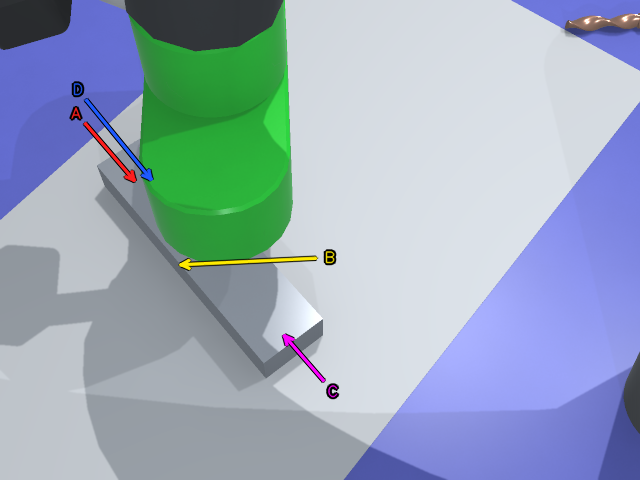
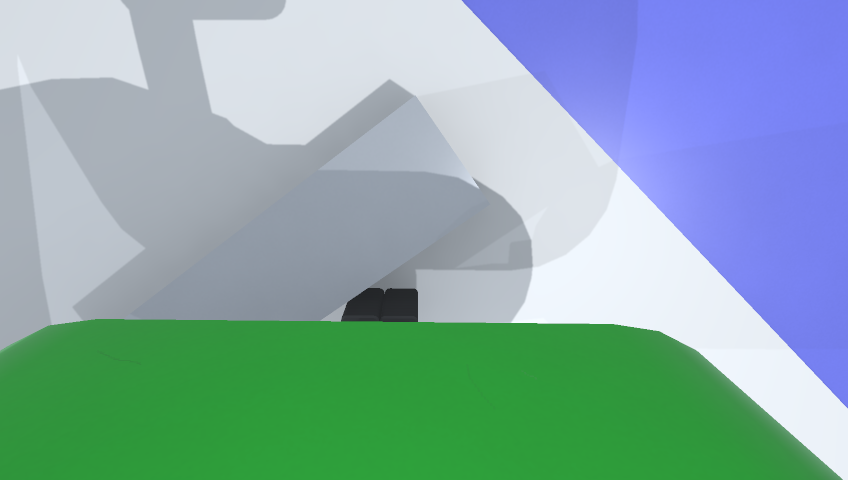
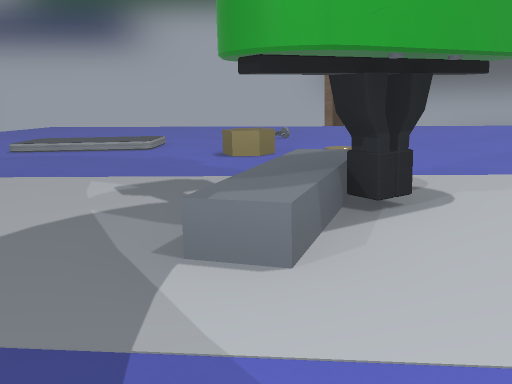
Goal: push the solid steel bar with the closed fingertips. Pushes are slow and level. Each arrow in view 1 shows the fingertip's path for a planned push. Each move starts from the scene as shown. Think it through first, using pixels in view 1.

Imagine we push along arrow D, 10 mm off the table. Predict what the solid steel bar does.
Center of mass: [206, 248]
Path: [86, 100] to [150, 178]
The line of the push goes through the center of mass.
That leaves almost no lever to turn it.
Answer: It slides along with almost no turn.

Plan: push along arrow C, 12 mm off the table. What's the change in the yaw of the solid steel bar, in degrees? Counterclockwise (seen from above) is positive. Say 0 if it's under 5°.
Center of mass: [206, 248]
Path: [323, 380] to [284, 336]
The line of the push goes through the center of mass.
That leaves almost no lever to turn it.
Answer: 0
